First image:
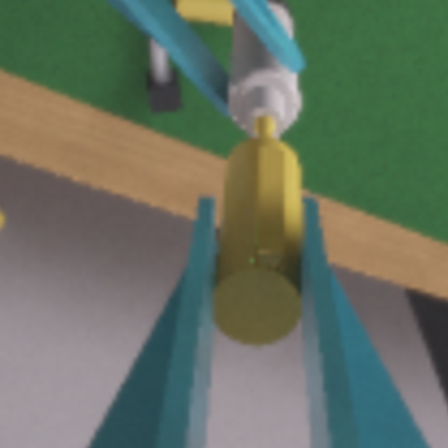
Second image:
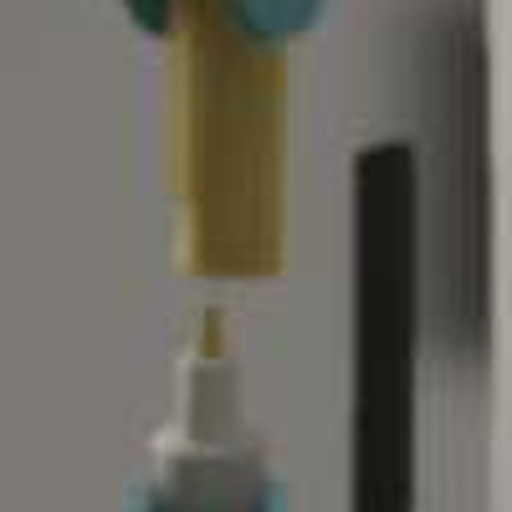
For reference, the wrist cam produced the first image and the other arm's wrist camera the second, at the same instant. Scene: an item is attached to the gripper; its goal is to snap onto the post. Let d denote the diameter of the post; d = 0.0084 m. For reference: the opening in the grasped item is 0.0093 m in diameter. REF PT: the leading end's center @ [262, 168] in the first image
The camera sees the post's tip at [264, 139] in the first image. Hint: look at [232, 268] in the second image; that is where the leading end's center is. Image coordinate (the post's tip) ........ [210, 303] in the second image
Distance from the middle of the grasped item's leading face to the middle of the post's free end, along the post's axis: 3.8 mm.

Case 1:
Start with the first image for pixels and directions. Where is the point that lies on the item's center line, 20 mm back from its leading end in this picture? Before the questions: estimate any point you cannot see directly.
[260, 220]

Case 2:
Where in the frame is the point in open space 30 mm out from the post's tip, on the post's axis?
[265, 216]

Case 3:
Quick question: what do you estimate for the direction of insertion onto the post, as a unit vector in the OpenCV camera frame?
[0.01, -0.38, 0.92]

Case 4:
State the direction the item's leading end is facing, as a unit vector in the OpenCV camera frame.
[0.03, -0.38, 0.93]

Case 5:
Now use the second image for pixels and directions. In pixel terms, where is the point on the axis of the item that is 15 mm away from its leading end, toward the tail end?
[235, 149]

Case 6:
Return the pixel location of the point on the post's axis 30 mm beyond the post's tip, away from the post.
[210, 59]

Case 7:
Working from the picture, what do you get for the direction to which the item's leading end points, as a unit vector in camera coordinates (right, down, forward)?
[-0.02, 0.95, 0.30]

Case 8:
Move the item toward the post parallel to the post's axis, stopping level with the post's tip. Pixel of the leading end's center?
[232, 298]

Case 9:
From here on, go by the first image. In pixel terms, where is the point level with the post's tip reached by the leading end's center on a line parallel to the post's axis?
[262, 159]

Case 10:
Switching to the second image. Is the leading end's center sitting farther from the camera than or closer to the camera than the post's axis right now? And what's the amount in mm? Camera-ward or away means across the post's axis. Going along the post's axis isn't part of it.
3.1 mm farther

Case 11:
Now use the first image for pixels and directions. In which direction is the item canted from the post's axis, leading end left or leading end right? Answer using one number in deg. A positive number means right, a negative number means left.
1.4

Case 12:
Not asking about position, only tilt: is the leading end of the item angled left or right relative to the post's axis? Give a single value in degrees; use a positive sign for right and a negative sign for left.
1.4
